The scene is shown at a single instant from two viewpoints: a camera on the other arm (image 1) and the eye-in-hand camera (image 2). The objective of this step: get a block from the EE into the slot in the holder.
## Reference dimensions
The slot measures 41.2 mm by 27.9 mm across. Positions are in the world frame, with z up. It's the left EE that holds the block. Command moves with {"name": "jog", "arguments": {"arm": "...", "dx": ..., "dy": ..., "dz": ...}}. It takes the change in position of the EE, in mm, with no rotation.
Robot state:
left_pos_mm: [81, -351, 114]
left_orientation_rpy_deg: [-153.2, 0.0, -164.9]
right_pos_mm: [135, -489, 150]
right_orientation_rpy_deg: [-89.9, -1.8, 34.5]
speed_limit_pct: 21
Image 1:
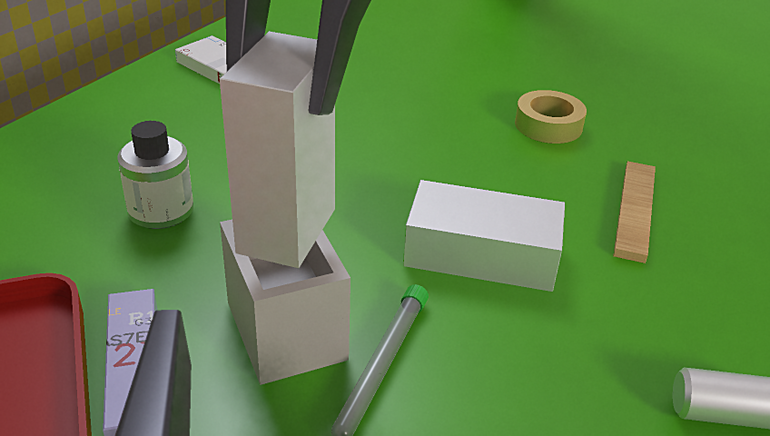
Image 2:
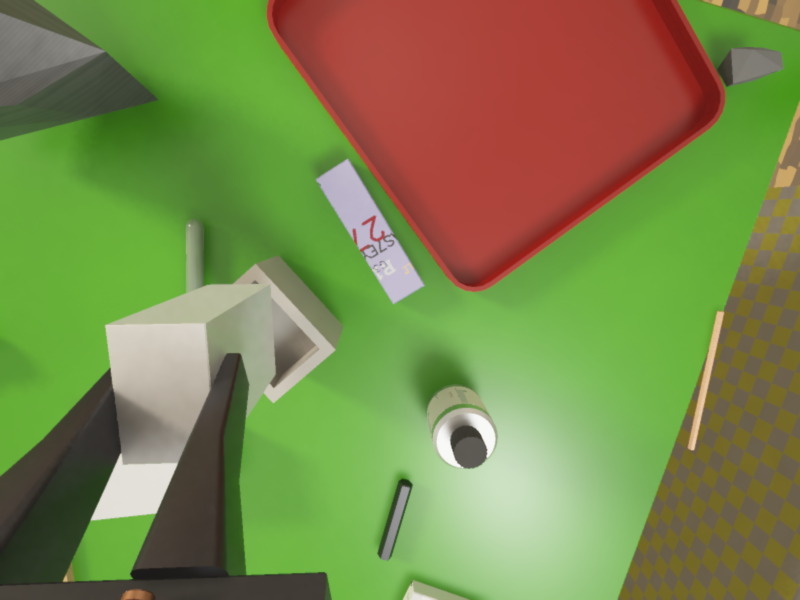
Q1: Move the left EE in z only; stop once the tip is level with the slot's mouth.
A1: {"name": "jog", "arguments": {"arm": "left", "dx": 0, "dy": 0, "dz": -15}}
